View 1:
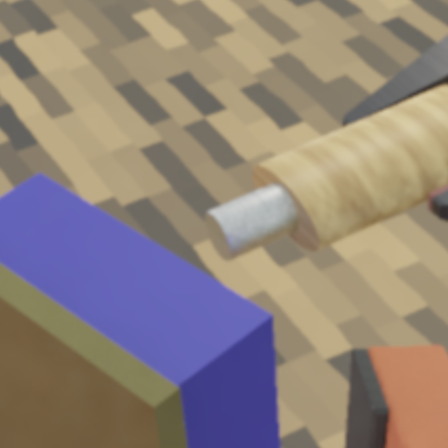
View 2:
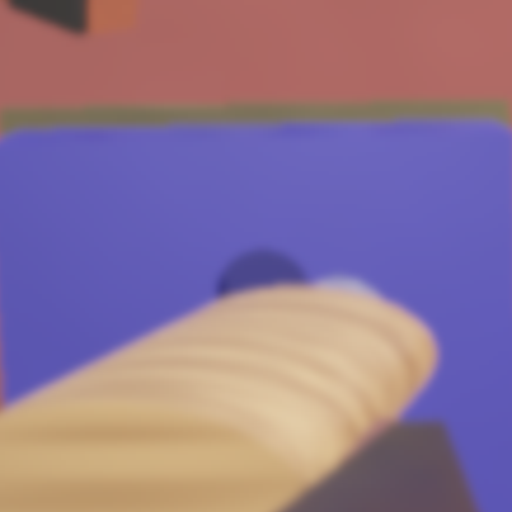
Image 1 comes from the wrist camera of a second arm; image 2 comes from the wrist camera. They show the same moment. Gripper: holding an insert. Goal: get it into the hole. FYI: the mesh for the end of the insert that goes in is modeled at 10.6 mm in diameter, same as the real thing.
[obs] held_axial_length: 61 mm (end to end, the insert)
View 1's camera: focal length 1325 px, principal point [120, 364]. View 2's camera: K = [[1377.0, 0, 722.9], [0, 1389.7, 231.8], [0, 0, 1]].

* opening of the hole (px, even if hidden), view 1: [161, 318]
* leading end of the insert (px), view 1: [217, 236]
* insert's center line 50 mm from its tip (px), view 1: [429, 144]
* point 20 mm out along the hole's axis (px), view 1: [237, 265]
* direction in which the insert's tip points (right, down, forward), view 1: [-0.89, 0.40, -0.21]
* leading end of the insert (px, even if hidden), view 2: [342, 325]
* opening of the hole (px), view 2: [263, 292]
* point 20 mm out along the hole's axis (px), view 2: [258, 327]
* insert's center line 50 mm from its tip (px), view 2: [166, 458]
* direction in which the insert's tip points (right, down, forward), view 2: [-0.02, -0.13, 0.99]
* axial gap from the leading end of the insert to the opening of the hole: 23.3 mm
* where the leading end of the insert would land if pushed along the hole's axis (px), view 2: [336, 286]
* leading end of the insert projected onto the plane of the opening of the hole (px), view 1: [130, 297]
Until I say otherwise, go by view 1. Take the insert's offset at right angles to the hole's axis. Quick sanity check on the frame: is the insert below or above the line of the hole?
Above
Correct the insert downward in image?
Yes
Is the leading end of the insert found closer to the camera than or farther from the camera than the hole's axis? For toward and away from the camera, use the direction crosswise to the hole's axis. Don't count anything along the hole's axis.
farther
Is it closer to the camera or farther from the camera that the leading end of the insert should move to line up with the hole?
closer
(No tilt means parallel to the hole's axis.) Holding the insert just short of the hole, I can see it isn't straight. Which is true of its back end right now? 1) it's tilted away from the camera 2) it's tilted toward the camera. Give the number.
2
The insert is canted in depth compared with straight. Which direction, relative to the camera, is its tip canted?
Away from the camera
